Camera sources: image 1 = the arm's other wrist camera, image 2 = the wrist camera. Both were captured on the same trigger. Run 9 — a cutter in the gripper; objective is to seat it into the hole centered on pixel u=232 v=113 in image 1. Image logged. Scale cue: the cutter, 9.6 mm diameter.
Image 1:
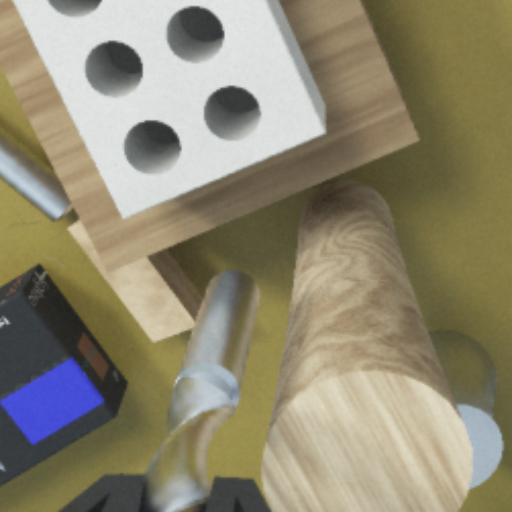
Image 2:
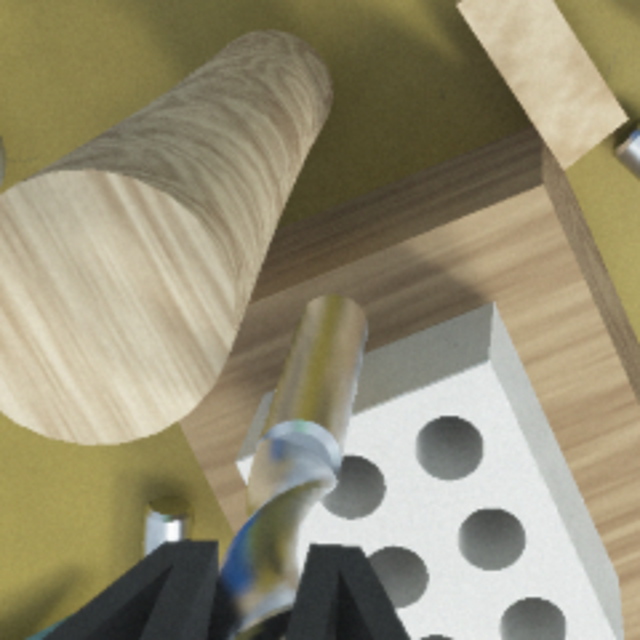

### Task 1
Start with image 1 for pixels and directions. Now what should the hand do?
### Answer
Tilt the cutter's back end 2° right, pivoting on its leading end. Shift the cutter 7.1 mm left and 29.5 mm to the near side. Then guide it straight in.
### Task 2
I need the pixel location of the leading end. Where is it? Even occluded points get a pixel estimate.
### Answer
(233, 293)
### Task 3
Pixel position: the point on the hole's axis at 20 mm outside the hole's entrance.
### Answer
(224, 141)
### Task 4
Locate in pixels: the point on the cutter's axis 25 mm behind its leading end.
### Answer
(217, 351)
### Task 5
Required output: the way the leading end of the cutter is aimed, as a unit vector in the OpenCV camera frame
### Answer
[-0.05, -0.20, 0.98]
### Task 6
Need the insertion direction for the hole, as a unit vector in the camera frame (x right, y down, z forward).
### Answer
[-0.08, -0.22, 0.97]
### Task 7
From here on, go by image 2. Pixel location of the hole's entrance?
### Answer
(351, 487)
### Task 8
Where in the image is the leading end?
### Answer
(333, 325)
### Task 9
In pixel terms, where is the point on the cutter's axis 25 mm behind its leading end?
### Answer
(313, 403)
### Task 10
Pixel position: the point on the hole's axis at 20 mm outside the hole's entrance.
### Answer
(333, 556)
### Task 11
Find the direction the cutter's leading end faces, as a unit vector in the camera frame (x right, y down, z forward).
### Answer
[-0.05, -0.20, 0.98]
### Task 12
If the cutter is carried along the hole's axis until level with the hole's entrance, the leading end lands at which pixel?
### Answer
(345, 294)
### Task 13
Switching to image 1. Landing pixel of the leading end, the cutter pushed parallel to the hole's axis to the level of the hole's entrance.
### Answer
(237, 268)
